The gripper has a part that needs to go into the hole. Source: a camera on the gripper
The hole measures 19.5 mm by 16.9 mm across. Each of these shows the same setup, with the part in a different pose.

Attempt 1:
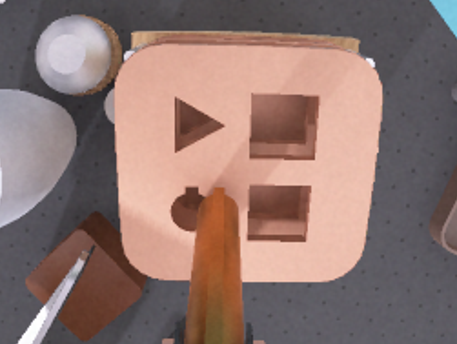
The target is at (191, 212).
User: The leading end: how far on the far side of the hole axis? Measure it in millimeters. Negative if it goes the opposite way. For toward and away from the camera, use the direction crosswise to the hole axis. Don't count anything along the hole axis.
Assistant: -1.3
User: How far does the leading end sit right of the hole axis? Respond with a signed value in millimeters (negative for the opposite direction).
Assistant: 10.5
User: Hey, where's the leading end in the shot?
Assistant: (218, 212)
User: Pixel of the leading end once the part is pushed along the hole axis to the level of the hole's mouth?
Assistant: (218, 211)

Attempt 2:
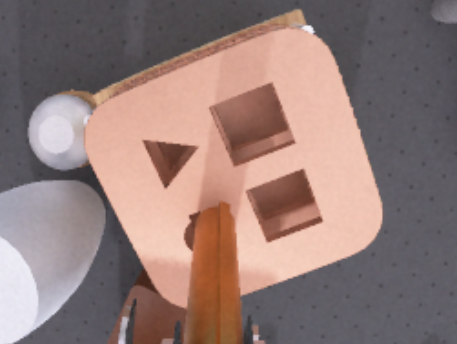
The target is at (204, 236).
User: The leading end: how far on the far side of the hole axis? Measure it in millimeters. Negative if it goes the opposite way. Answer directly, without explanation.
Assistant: -5.3
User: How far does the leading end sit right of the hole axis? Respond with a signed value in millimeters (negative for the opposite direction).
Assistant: 4.1
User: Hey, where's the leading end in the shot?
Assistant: (215, 225)
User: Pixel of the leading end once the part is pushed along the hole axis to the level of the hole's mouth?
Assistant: (215, 225)

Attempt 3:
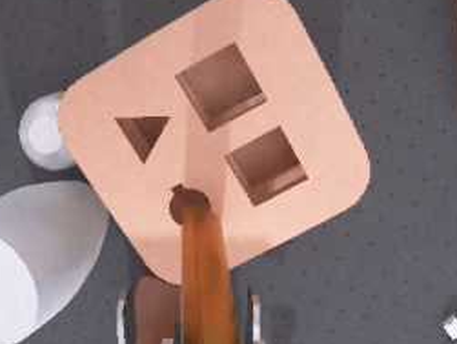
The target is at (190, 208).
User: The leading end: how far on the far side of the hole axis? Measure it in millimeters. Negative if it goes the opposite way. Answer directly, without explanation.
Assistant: 7.0
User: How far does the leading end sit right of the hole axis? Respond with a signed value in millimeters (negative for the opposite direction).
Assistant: 5.4
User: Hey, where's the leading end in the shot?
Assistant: (201, 227)
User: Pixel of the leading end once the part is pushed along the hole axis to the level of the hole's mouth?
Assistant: (201, 226)

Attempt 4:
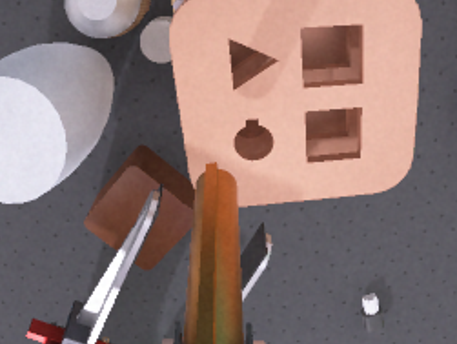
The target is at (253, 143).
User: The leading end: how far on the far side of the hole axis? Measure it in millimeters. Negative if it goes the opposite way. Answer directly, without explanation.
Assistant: 4.1
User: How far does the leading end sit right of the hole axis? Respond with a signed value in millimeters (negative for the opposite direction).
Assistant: -16.6
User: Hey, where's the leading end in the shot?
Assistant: (216, 186)
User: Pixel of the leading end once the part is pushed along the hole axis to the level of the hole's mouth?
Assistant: (215, 155)

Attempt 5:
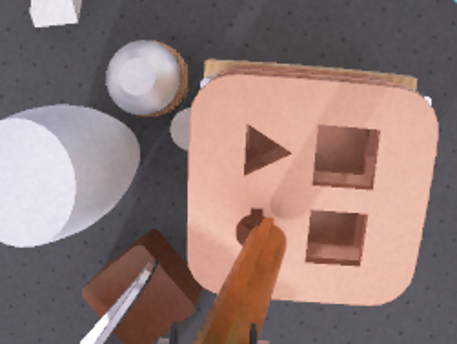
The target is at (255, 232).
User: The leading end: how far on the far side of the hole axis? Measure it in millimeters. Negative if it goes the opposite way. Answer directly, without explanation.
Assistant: -1.0
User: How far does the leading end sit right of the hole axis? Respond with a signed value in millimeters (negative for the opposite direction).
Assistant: 5.2
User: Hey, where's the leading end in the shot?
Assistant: (267, 242)
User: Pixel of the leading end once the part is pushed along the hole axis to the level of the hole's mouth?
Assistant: (267, 231)
